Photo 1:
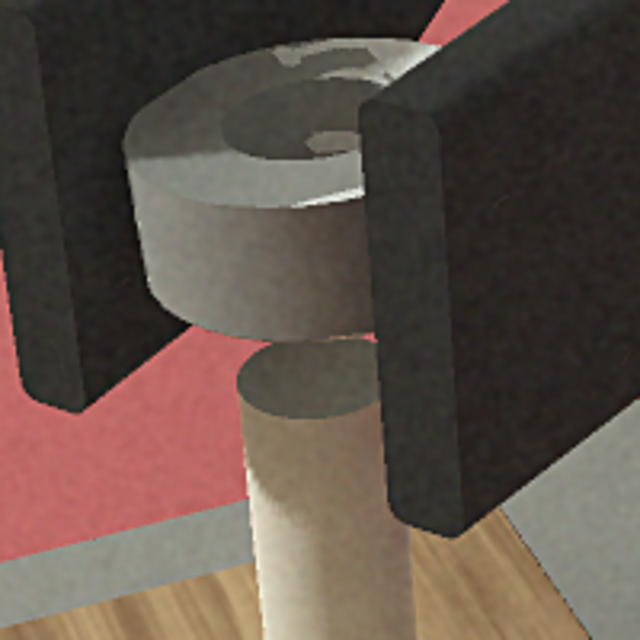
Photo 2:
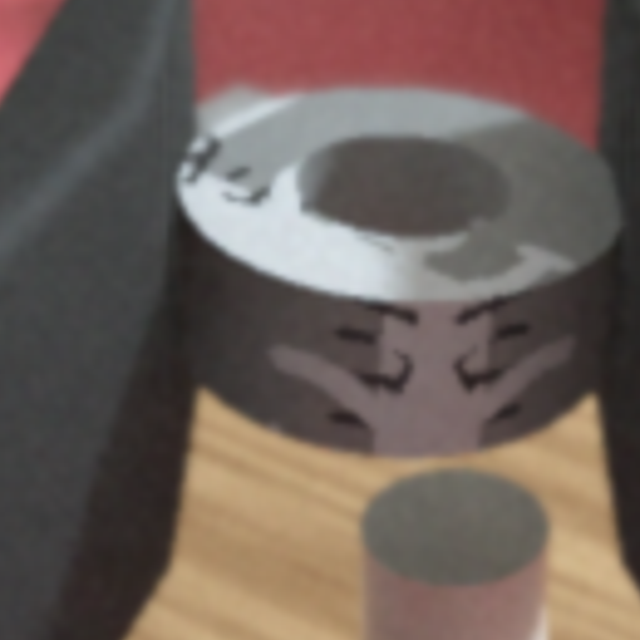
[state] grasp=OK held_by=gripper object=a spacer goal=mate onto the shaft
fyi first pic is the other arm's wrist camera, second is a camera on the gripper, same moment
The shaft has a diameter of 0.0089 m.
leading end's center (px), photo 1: [332, 251]
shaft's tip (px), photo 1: [317, 375]
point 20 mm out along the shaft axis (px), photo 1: [286, 48]
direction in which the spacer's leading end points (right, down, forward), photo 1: [0.10, 0.87, 0.48]
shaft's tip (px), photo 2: [455, 524]
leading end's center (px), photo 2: [392, 335]
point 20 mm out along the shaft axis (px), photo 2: [461, 143]
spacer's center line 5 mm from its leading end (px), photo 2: [399, 239]
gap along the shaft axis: 9 mm
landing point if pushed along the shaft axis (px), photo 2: [392, 505]
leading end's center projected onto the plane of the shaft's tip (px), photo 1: [346, 401]

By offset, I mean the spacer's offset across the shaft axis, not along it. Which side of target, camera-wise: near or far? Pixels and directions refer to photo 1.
Near.

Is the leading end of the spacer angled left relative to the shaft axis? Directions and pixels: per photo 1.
no

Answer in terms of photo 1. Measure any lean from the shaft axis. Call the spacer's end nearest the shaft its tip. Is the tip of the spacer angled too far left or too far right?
Too far right

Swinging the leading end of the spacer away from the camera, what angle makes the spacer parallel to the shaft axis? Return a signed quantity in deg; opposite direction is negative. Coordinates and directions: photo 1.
2

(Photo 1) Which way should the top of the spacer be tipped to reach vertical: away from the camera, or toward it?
toward
